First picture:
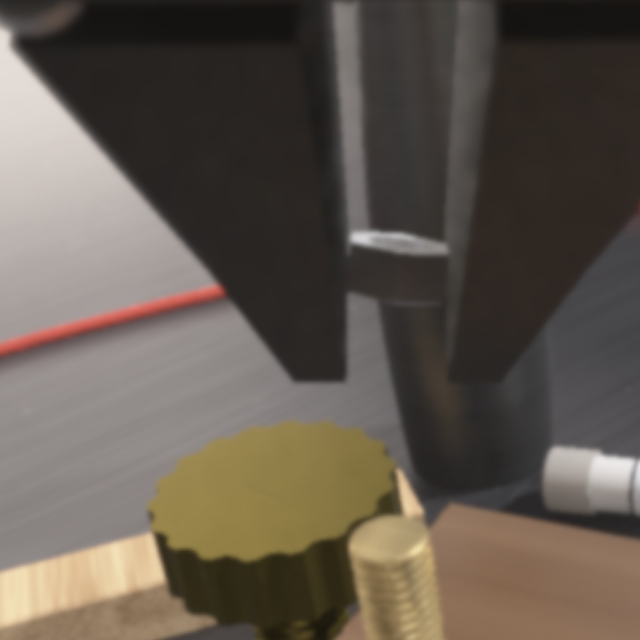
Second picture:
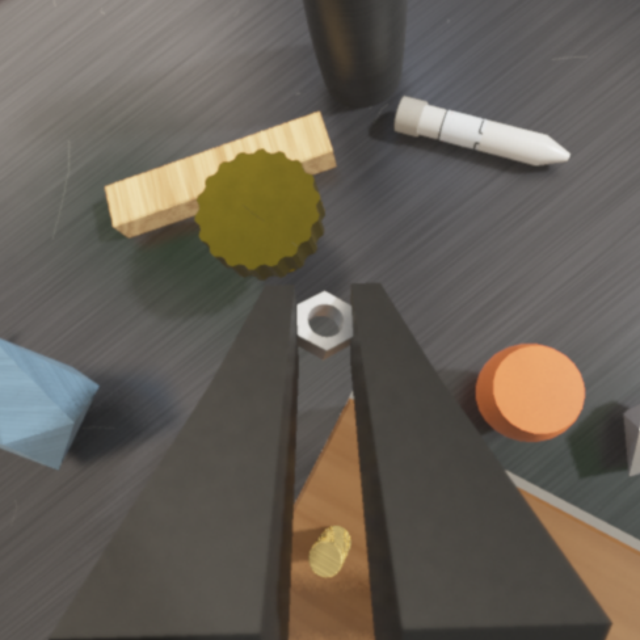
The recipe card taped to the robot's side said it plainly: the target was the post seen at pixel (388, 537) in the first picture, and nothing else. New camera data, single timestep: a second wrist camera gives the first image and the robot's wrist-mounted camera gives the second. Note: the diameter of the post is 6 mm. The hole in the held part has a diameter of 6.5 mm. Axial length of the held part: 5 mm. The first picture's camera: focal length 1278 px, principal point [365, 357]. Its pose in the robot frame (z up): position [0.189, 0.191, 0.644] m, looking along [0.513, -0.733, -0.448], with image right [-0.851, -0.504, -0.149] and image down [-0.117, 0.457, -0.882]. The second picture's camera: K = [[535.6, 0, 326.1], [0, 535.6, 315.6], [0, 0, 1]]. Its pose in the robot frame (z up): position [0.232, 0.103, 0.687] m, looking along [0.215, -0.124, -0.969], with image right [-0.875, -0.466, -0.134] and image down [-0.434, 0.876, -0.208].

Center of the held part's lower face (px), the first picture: [393, 293]
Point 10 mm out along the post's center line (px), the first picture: [367, 418]
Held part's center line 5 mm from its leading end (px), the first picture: [400, 244]
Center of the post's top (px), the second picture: [325, 559]
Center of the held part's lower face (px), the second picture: [322, 331]
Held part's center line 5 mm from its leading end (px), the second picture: [325, 320]
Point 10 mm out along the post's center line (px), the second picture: [316, 574]
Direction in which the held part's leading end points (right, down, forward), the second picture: [-0.13, 0.42, 0.90]
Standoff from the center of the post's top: 1.9 mm
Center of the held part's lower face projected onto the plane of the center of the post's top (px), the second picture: [323, 333]
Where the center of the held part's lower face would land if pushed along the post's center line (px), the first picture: [396, 310]
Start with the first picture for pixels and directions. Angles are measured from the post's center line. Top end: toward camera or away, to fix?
toward
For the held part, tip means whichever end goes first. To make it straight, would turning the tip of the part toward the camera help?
No
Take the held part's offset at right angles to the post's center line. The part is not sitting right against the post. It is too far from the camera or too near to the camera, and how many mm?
Too far from the camera, by 38.6 mm.
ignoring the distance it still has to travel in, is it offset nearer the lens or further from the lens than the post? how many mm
further from the lens, 38.6 mm
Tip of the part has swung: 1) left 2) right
1
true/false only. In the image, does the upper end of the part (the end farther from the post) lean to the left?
false
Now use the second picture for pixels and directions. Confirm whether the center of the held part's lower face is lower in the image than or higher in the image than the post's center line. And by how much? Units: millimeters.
Higher, 38.8 mm
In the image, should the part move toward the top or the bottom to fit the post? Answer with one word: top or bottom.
bottom
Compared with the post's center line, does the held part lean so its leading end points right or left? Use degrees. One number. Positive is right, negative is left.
-15
